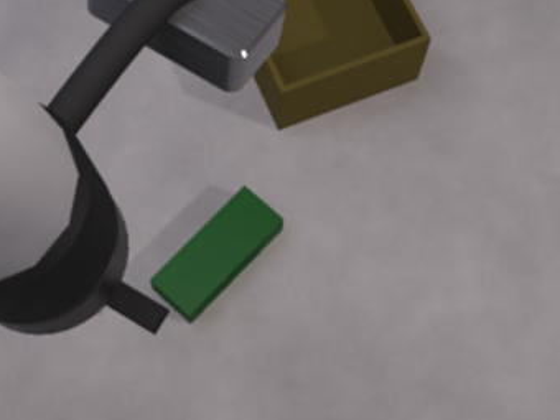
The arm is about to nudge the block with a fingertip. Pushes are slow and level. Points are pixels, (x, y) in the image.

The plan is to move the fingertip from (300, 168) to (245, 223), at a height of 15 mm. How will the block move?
It slides along with almost no turn.
